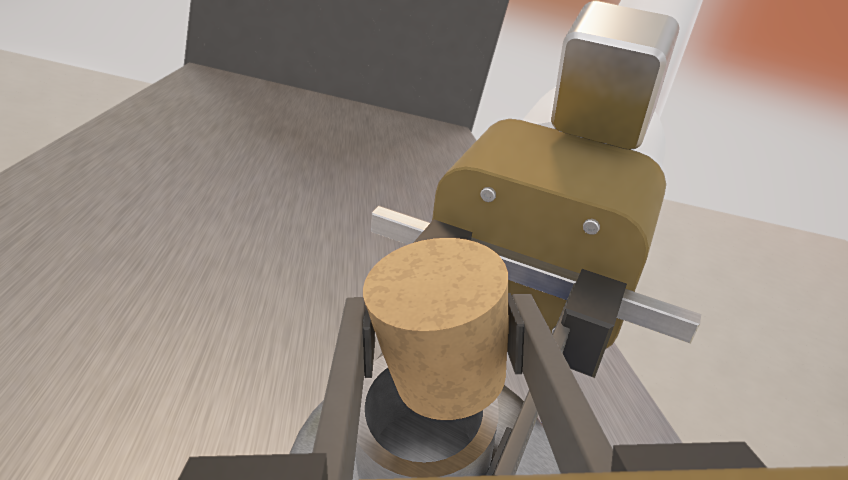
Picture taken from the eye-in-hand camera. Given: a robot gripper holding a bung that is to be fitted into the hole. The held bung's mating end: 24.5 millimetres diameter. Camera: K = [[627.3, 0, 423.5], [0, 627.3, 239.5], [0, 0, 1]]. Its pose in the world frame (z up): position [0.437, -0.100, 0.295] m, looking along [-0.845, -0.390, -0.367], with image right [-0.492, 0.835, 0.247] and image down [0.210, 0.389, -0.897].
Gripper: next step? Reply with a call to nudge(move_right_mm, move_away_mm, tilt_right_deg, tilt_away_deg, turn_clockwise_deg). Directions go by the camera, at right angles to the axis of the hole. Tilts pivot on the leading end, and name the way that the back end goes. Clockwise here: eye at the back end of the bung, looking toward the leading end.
nudge(-5.3, 0.1, 9, -9, 0)

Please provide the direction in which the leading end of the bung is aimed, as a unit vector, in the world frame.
[-0.38, 0.21, -0.90]

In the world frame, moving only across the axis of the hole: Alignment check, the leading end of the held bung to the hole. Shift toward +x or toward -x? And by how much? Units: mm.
+x, 2.4 mm

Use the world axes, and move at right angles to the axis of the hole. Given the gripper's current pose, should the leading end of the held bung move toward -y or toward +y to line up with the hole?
-y

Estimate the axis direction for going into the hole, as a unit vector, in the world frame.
[-0.44, 0.00, -0.90]

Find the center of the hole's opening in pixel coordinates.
(423, 405)

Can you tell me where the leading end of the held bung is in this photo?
(450, 375)

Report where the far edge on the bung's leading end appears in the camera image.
(452, 337)

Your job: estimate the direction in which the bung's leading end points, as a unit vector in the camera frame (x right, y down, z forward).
[0.14, 0.81, 0.57]

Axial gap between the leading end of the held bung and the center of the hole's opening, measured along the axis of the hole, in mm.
12.1 mm

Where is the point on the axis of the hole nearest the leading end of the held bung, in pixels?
(424, 374)

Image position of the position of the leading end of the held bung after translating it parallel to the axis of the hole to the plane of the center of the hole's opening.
(448, 407)

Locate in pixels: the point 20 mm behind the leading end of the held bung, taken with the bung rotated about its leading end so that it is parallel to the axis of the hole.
(454, 312)

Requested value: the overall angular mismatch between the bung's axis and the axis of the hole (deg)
13 degrees
